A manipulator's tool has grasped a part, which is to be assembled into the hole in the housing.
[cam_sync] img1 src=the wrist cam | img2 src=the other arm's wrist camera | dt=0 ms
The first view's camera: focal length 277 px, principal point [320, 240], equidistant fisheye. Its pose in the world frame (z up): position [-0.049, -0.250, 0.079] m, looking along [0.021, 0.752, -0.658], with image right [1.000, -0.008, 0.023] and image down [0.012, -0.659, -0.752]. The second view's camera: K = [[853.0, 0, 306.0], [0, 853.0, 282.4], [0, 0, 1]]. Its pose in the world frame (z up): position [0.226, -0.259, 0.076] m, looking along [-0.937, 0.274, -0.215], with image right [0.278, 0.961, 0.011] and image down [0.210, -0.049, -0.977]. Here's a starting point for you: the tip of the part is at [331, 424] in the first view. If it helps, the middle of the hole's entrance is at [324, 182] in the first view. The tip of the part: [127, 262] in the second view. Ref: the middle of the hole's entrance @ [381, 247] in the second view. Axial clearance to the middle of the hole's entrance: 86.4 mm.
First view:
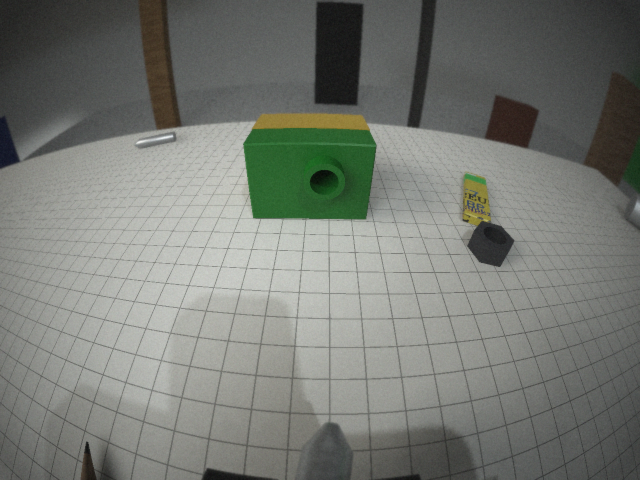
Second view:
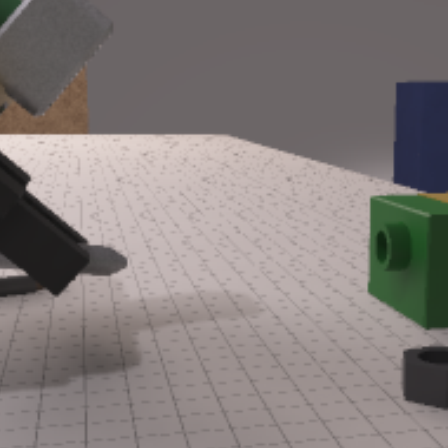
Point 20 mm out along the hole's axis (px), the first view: [325, 211]
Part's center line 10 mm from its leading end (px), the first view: [323, 472]
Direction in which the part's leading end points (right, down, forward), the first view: [0.16, -0.58, 0.80]
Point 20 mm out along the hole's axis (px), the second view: [326, 249]
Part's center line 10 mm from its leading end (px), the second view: [95, 260]
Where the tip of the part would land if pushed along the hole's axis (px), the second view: [381, 252]
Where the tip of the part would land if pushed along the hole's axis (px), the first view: [323, 186]
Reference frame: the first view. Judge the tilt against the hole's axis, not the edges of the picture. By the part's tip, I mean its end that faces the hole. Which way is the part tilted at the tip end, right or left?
Right
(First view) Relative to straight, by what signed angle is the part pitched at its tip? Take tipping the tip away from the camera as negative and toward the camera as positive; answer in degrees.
-6°
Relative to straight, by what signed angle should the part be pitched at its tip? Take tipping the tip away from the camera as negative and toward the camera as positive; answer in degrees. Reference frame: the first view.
+6°
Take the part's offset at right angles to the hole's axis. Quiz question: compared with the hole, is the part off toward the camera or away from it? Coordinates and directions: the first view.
Away from it
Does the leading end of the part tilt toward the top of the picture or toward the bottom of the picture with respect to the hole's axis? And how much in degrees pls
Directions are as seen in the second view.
Down, 7 deg
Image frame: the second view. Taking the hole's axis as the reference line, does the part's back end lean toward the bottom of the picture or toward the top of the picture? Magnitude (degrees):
Up, 7 deg
